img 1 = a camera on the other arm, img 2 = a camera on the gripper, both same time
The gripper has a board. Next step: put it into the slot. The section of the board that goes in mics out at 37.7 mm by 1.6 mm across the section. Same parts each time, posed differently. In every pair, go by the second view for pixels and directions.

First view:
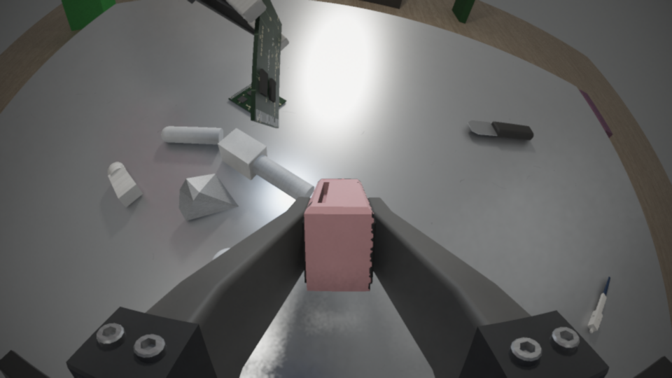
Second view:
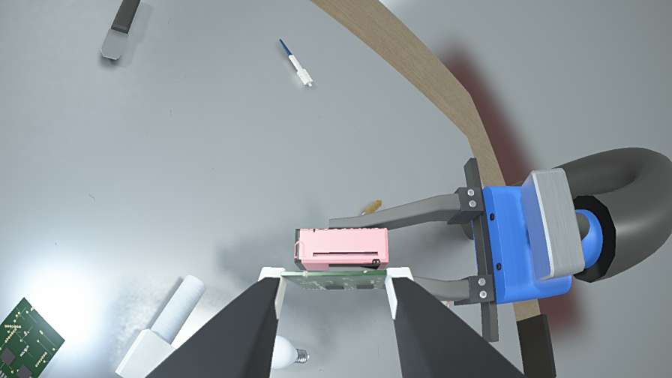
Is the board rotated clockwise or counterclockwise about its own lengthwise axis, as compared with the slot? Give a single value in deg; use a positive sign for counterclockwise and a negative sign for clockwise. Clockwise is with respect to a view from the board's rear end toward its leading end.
0

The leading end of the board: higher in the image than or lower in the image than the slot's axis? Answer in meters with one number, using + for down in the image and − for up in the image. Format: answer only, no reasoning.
+0.023

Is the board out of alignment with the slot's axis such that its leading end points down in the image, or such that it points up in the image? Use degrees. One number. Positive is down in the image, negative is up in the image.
0

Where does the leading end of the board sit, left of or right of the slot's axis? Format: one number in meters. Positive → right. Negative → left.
-0.001

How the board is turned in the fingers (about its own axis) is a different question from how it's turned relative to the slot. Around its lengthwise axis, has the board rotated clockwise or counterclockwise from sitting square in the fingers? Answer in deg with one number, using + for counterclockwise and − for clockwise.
0

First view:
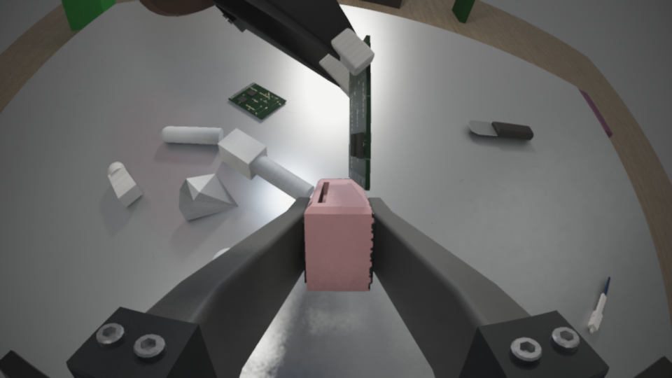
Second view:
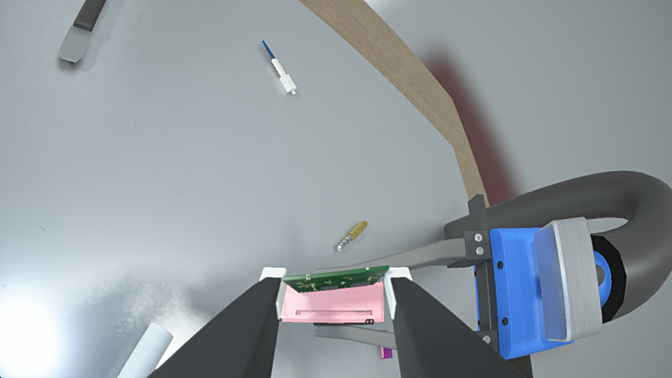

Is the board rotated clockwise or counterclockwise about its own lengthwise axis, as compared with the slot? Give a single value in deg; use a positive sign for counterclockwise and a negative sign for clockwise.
+6

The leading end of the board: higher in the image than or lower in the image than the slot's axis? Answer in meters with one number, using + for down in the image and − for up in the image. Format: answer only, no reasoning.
-0.013

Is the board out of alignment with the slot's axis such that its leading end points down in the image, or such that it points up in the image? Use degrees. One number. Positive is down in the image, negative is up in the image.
0

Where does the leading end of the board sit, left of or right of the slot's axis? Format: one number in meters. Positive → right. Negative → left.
+0.001

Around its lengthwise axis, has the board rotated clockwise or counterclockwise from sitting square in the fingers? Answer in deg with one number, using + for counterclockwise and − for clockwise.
+6

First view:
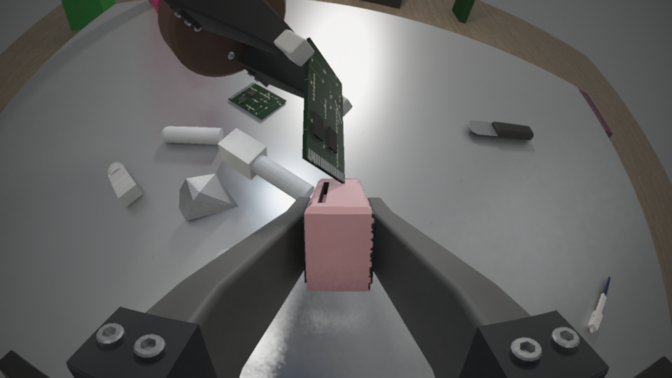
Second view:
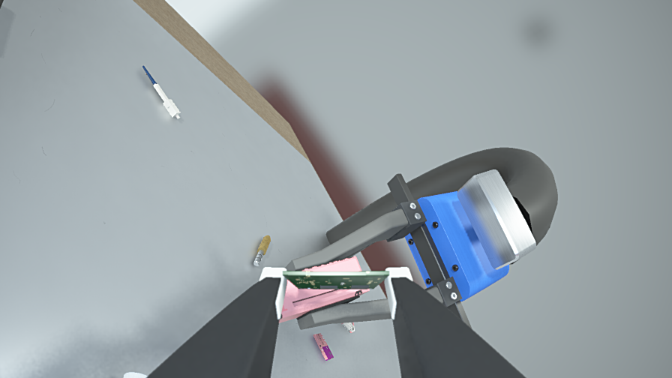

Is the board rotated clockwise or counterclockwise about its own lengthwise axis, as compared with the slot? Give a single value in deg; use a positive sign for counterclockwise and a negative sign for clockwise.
-20

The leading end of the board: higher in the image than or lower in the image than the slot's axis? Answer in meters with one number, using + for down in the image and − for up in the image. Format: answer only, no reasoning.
-0.002

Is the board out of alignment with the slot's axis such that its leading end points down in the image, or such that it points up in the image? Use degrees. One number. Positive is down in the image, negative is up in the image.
-10

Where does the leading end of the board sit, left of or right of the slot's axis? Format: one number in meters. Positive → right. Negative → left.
+0.002

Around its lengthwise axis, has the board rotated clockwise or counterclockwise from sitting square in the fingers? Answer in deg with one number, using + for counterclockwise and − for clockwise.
0
